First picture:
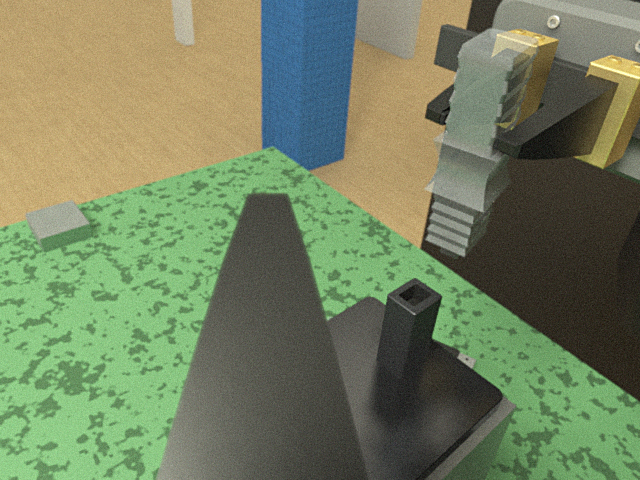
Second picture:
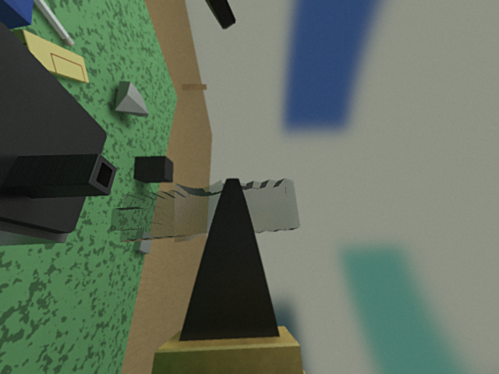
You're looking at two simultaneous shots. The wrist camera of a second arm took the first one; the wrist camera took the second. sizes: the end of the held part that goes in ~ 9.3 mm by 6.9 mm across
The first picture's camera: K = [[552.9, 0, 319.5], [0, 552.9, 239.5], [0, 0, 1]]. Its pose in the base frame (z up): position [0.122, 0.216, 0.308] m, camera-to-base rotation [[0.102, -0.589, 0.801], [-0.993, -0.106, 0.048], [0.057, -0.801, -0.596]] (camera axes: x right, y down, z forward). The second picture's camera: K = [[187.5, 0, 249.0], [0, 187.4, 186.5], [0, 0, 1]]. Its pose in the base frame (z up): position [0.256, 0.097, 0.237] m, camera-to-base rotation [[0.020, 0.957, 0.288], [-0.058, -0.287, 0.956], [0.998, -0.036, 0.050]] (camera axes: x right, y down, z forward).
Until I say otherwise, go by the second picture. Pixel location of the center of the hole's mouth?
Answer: (104, 175)
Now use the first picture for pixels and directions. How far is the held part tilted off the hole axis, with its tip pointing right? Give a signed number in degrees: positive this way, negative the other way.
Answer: +1
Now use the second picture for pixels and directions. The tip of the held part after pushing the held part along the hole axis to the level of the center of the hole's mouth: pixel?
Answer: (93, 221)
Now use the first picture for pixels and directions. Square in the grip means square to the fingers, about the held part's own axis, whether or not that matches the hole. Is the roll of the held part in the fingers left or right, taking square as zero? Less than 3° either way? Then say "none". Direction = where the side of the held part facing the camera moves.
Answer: Right
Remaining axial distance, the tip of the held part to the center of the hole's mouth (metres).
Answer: 0.010 m
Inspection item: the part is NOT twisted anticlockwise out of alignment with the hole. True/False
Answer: False
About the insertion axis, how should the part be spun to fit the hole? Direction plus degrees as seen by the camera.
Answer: CW 11°
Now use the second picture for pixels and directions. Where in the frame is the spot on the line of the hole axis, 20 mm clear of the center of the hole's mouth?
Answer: (147, 173)
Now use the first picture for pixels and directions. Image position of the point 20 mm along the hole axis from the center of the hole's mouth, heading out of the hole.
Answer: (424, 251)
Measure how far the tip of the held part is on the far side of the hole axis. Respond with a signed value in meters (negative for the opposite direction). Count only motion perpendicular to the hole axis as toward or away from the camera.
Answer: +0.020
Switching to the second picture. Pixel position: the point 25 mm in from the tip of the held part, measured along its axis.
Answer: (174, 215)
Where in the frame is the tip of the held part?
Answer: (116, 220)
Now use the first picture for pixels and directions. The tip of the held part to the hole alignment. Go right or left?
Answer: Left
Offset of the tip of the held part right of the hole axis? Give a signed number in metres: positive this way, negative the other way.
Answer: +0.010
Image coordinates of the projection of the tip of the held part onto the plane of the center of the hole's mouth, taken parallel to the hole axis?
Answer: (448, 269)
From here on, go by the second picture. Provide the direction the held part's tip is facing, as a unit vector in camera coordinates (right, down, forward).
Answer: [-1.00, 0.08, -0.06]
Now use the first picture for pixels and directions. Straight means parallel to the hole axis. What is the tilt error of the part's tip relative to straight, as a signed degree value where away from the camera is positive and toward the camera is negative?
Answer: +2°
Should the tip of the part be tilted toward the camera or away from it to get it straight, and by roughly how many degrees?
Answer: Toward the camera, 2°
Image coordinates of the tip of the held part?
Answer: (453, 249)
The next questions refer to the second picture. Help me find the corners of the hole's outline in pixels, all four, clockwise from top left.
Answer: (102, 161), (112, 170), (107, 188), (95, 180)
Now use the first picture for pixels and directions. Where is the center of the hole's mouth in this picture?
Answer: (415, 294)
